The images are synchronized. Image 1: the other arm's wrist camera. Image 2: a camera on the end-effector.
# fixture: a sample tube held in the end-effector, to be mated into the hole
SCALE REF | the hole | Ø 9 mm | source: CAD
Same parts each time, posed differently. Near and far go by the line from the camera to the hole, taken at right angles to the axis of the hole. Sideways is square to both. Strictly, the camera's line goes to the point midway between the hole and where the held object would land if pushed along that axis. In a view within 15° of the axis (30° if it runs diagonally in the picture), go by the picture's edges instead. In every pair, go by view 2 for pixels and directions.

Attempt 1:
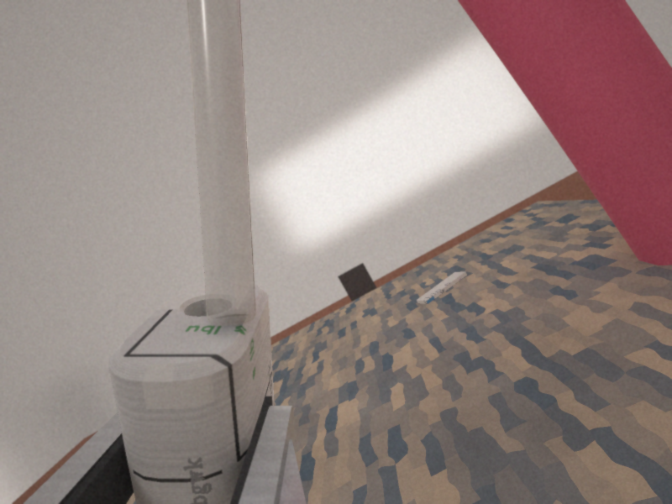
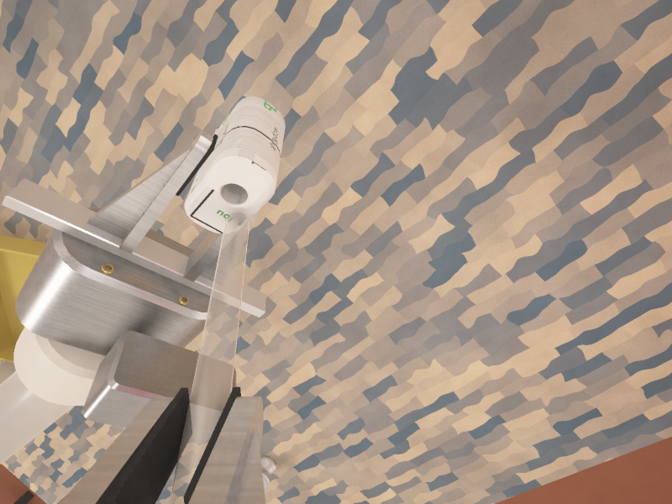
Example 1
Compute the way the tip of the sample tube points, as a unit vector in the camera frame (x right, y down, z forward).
[-0.12, -0.62, 0.78]

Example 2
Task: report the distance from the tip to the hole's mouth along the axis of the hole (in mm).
0.9 mm

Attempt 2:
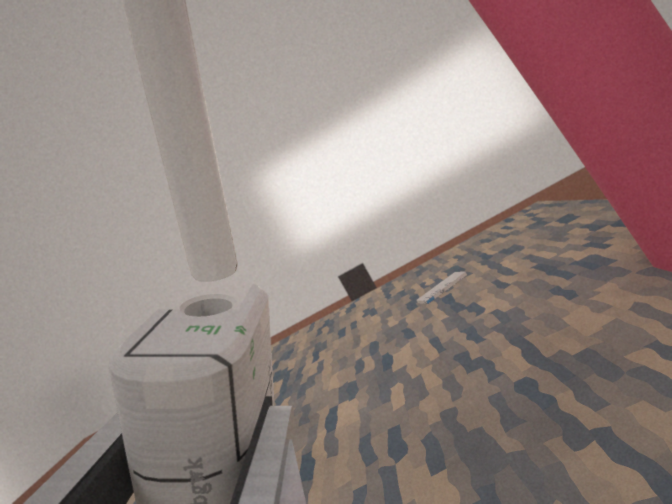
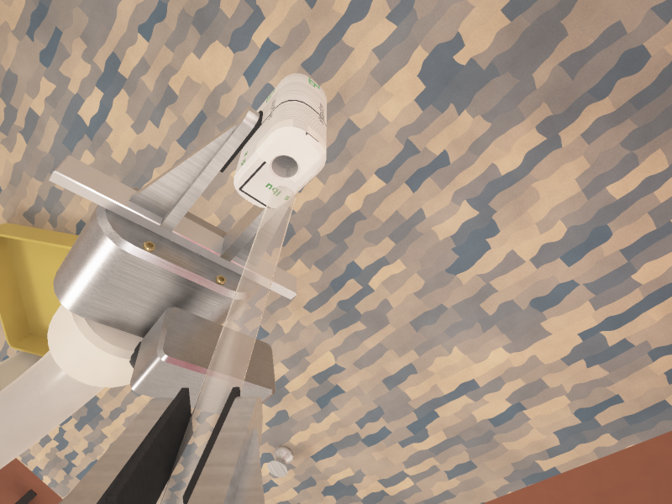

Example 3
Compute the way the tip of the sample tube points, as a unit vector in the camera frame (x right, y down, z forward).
[0.11, -0.73, 0.67]

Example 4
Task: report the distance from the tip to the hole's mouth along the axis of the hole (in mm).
7.9 mm

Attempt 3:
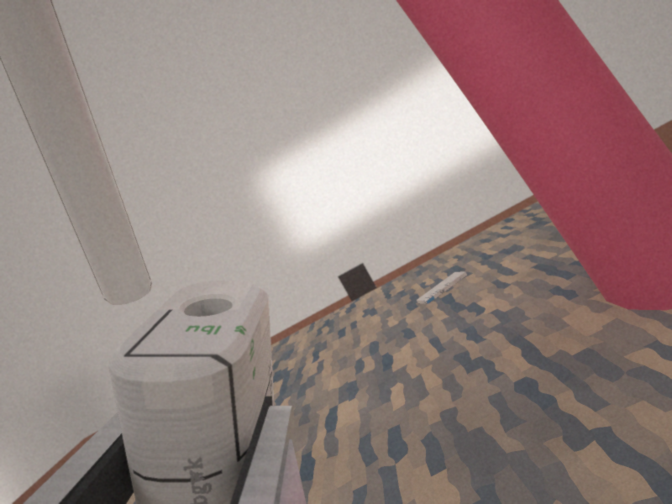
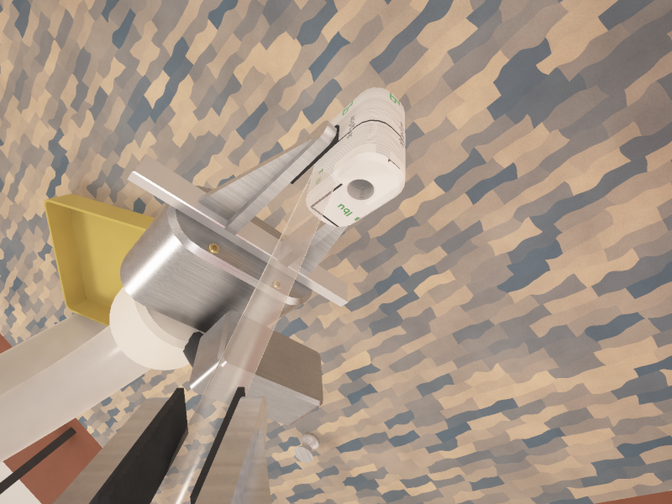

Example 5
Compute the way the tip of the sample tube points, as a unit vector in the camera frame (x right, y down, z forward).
[0.29, -0.78, 0.55]

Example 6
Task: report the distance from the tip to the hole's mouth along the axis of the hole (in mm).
3.7 mm

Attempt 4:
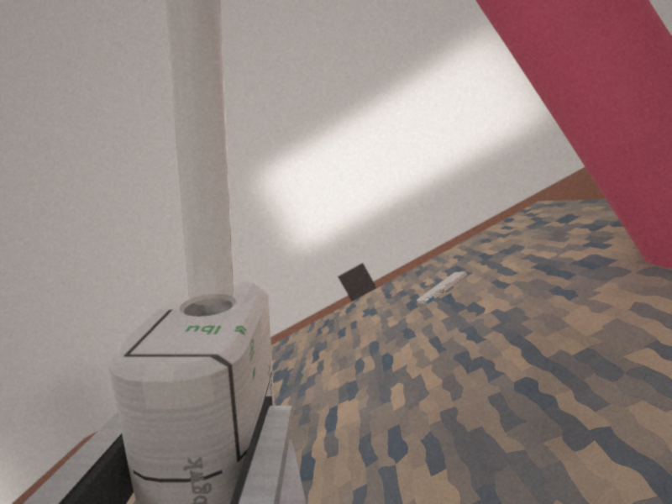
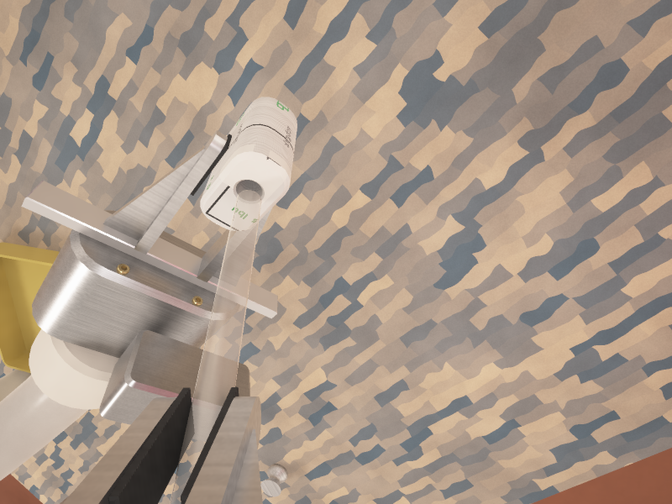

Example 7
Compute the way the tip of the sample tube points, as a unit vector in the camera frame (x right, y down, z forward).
[-0.05, -0.72, 0.69]

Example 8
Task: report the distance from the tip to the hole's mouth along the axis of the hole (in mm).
1.8 mm

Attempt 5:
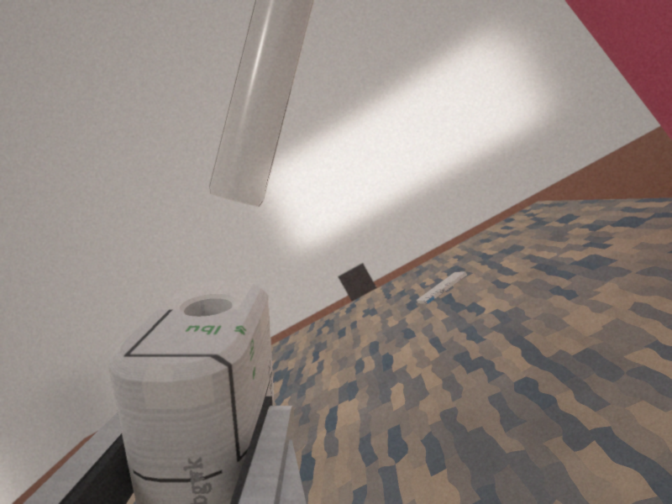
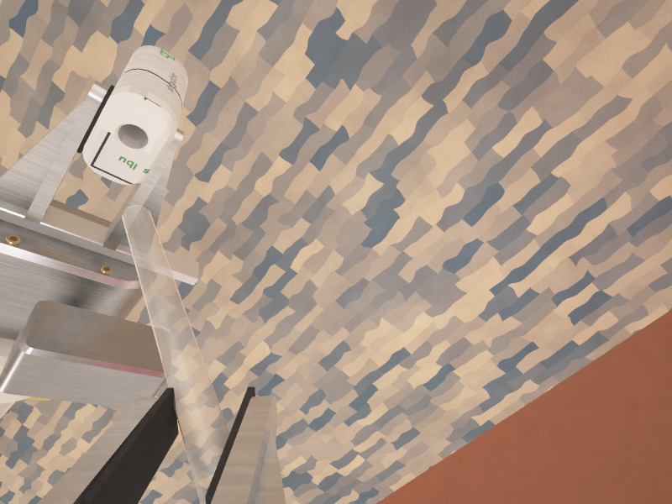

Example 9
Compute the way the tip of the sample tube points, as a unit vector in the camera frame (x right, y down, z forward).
[-0.50, -0.63, 0.59]

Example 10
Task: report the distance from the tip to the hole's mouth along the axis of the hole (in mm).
22.0 mm

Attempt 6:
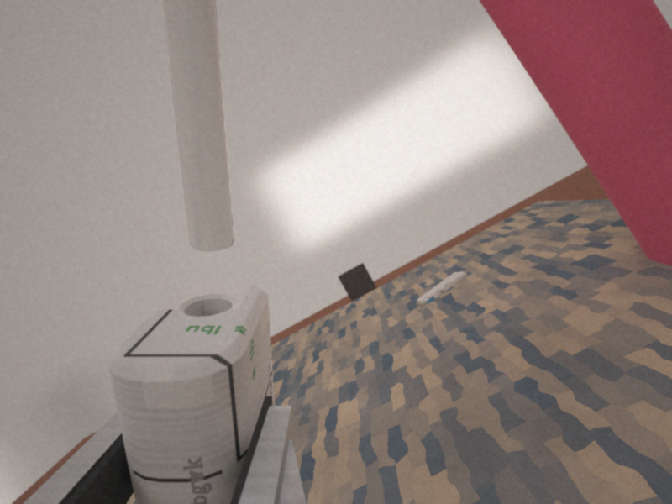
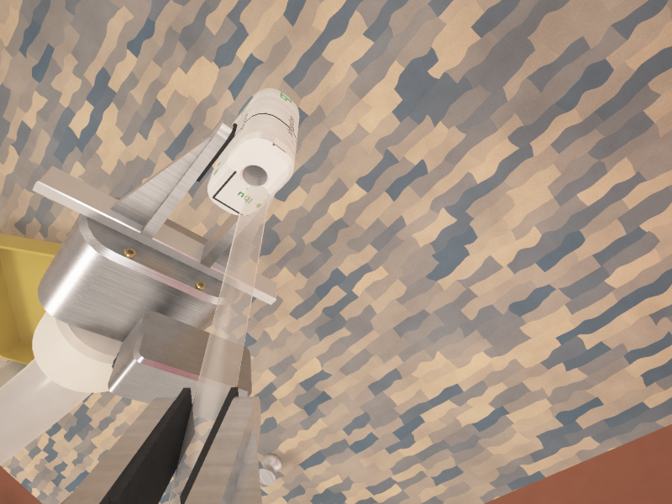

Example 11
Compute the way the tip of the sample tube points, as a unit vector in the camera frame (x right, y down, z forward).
[-0.01, -0.74, 0.67]

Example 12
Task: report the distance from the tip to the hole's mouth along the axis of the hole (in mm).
11.2 mm
